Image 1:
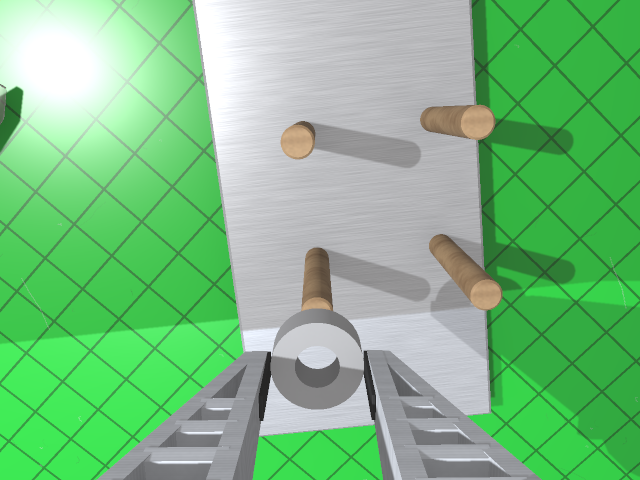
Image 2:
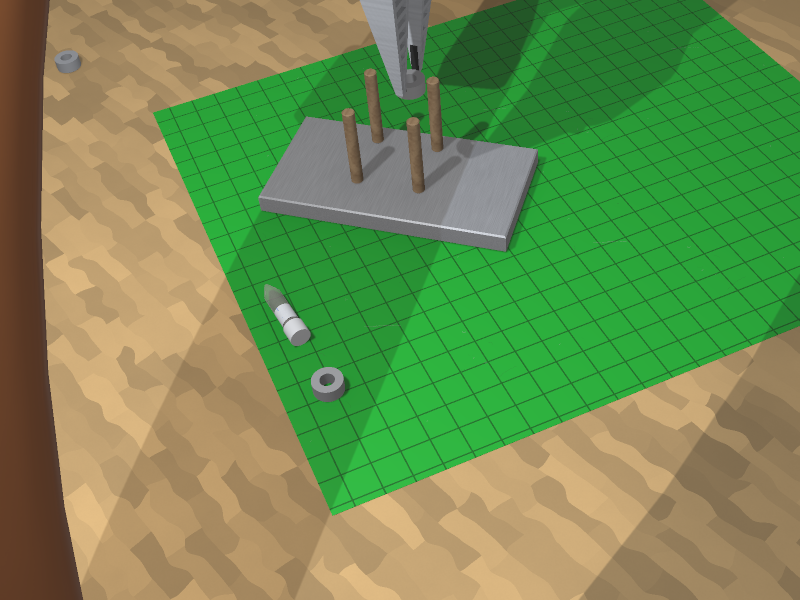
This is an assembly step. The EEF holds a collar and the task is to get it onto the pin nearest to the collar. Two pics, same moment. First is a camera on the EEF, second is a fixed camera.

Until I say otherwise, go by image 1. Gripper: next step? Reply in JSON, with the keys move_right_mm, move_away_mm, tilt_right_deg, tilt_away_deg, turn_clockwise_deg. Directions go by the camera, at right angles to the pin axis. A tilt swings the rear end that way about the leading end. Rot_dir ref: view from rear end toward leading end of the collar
{"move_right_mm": 0.0, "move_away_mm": 0.0, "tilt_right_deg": 0, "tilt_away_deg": 0, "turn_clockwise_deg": 0}

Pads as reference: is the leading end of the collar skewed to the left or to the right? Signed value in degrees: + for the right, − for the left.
0
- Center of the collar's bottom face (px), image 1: (317, 349)
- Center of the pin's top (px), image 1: (317, 313)
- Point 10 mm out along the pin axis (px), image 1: (317, 328)
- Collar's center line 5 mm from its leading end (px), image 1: (317, 359)
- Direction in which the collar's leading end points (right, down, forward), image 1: [0.00, -0.22, 0.98]
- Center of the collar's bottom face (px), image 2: (410, 90)
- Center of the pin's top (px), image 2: (412, 120)
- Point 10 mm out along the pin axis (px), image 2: (411, 107)
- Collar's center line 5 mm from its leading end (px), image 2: (409, 83)
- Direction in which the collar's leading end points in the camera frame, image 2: [0.07, 0.68, 0.73]
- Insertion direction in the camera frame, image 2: [0.08, 0.68, 0.73]
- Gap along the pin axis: 22 mm
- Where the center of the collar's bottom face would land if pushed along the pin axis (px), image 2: (412, 120)
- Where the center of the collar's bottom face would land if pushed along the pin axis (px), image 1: (317, 313)
